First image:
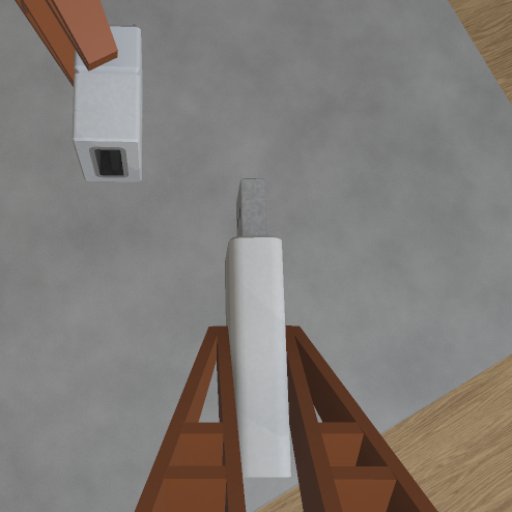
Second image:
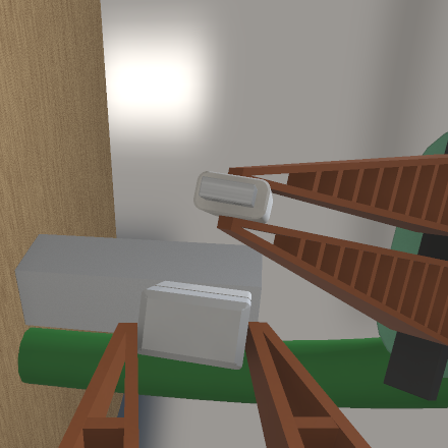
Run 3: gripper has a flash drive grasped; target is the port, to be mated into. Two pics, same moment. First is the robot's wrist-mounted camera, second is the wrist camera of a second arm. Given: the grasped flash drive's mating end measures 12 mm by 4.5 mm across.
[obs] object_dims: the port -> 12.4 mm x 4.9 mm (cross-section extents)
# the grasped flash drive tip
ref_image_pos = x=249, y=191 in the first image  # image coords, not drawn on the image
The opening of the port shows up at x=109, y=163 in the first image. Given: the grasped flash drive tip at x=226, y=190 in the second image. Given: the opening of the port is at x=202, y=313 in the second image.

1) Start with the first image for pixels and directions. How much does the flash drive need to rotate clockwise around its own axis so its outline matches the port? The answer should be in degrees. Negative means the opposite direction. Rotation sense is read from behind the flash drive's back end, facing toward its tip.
4
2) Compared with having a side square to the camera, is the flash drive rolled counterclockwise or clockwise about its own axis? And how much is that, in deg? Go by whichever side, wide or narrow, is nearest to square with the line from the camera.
clockwise, 6°
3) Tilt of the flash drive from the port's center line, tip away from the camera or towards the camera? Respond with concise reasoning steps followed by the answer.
If it were straight, the flash drive would be seen about 69° from end-on
It's seen about 67° from end-on
Its back end leans 69 - 67 = 2° towards the camera, so its tip points away from the camera
Final answer: away
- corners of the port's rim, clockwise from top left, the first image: x=93, y=149, x=120, y=149, x=123, y=175, x=100, y=175
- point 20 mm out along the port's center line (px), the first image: x=107, y=262
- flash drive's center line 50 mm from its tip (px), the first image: x=257, y=454
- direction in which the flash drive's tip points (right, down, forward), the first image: [0.00, -0.98, 0.20]
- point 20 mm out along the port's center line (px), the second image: x=210, y=303
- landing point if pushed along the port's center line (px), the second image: x=224, y=187
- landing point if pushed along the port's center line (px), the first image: x=249, y=162
